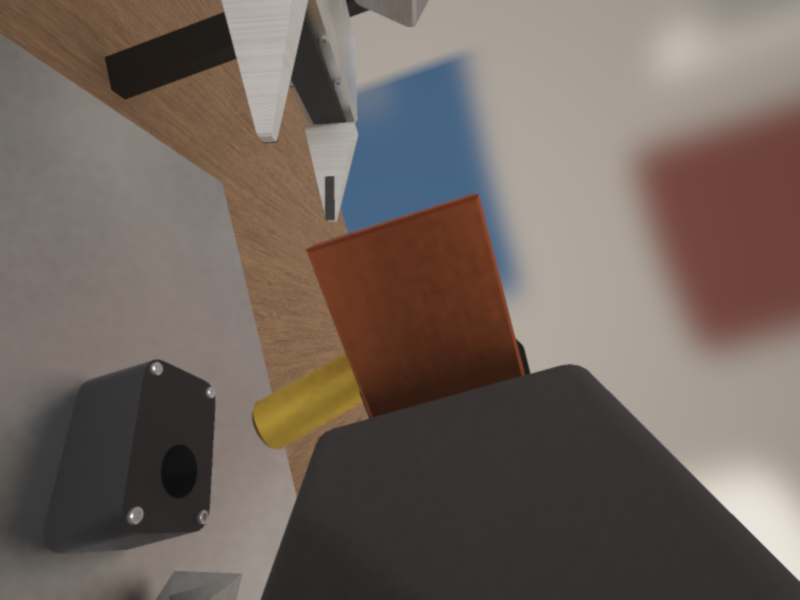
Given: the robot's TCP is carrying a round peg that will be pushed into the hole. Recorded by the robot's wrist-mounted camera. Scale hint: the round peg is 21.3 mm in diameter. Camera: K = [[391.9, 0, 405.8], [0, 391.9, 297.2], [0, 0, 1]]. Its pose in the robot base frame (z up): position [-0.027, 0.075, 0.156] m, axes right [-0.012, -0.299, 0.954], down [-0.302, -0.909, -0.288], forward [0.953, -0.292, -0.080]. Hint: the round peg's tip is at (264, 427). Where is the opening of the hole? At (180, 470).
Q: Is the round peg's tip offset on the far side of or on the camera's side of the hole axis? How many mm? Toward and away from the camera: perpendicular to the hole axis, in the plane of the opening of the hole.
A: Camera's side, 5.6 mm
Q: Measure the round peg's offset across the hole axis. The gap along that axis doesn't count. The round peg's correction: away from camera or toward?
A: Away from the camera.
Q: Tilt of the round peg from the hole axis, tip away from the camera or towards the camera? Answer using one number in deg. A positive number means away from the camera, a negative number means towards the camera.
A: -4
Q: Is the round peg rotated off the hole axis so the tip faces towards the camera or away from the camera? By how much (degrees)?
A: Towards, 4°
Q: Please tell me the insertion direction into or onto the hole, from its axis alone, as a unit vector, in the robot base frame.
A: [0.00, 0.00, -1.00]
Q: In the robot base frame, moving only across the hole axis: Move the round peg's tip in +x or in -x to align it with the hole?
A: +x
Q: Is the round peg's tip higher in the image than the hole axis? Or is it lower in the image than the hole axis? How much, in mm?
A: Higher, 7.6 mm
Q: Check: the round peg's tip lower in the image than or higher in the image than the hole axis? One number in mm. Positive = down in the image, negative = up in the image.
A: -7.6
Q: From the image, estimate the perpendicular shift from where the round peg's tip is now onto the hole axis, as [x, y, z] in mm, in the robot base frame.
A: [0.9, -9.4, 0.0]
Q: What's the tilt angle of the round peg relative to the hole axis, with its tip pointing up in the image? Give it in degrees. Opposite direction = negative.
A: -13
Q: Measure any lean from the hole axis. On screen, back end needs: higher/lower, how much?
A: Lower, 13°
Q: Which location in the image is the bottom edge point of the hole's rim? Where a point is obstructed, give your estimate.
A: (183, 497)
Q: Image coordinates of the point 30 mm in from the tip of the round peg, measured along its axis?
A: (330, 390)
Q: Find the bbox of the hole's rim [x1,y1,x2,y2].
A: [160, 444, 197, 498]
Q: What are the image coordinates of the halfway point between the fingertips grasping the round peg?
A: (440, 327)
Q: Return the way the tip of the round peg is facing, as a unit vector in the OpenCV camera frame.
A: [-0.88, 0.48, -0.05]
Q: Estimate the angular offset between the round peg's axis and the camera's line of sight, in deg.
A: 67°
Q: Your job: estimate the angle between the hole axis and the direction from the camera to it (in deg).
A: 52°
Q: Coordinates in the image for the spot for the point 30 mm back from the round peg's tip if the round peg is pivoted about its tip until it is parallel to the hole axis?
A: (334, 407)
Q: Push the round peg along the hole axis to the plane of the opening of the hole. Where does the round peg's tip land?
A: (168, 454)
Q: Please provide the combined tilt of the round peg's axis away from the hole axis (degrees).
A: 14°
